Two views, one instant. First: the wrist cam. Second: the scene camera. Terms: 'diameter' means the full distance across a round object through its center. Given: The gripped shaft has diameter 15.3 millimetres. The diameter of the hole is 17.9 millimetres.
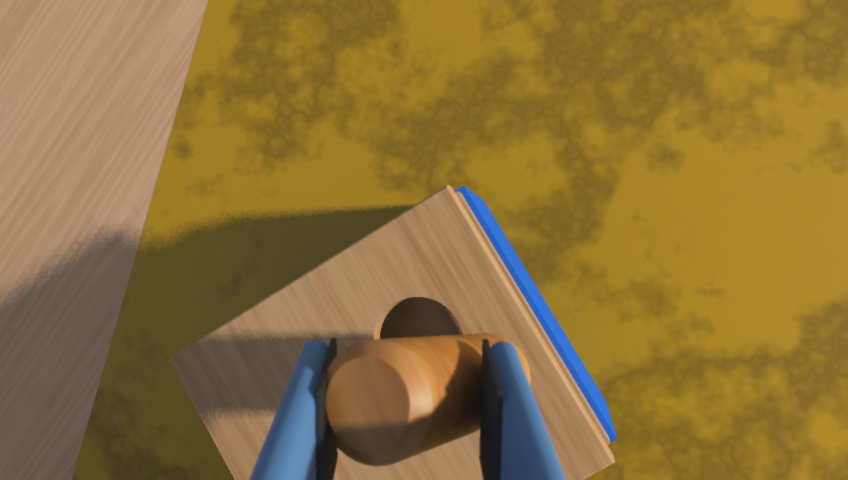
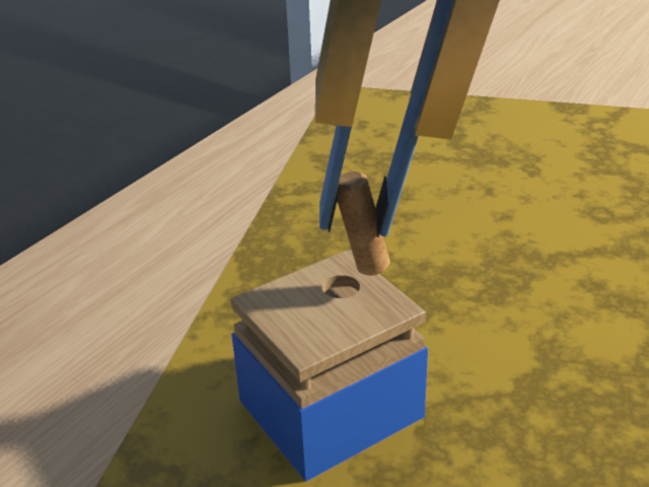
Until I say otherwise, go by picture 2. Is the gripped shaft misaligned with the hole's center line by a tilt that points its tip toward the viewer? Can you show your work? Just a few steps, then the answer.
Tip at [374, 268]
30 mm back along its center line: [358, 212]
If it were straight, that would be at [374, 213]
The difference has a component of 1.9 px away from the viewer
At about 1.23 px/mm, that's 1.9 / 1.23 = 1.5 mm
Its tail end leans asin(1.5 / 30) = 3° that way, so its tip points toward the viewer
Answer: Yes
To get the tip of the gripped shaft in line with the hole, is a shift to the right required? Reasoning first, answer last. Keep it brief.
Tip at [374, 268], hole at [341, 286]
Gap along the axis ≈ 12.8 mm
Pushed straight in, it lands at [374, 290]
Its miss has a component of 33.2 px to the right
Scale that way ≈ 2.14 px/mm
Offset = 33.2 / 2.14 = 15.5 mm
Answer: No
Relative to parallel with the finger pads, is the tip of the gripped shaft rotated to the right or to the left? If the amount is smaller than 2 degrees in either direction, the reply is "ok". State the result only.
Right
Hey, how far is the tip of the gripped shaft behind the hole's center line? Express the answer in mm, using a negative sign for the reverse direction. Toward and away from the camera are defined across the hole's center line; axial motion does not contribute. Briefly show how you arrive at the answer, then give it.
Tip at [374, 268], hole at [341, 286]
Gap along the axis ≈ 12.8 mm
Pushed straight in, it lands at [374, 290]
Its miss has a component of 4.3 px toward the viewer
Scale that way ≈ 1.31 px/mm
Offset = 4.3 / 1.31 = 3.3 mm
Answer: -3.3
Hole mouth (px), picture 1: [417, 343]
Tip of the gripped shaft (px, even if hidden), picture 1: [491, 377]
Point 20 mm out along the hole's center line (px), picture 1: [396, 355]
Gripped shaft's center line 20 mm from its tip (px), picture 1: [449, 386]
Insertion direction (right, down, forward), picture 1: [0.17, 0.02, 0.99]
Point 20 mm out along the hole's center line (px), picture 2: [340, 251]
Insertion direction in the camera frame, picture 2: [0.03, 0.82, 0.57]
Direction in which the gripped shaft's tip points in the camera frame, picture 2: [0.26, 0.83, 0.50]
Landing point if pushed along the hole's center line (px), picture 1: [497, 367]
